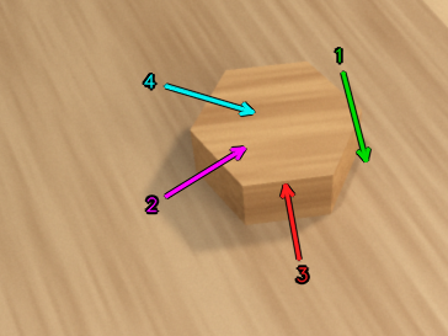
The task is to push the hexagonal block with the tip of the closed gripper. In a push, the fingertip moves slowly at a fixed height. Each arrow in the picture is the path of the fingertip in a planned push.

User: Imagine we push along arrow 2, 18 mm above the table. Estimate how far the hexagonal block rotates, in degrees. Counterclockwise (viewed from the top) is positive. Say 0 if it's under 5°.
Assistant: 0
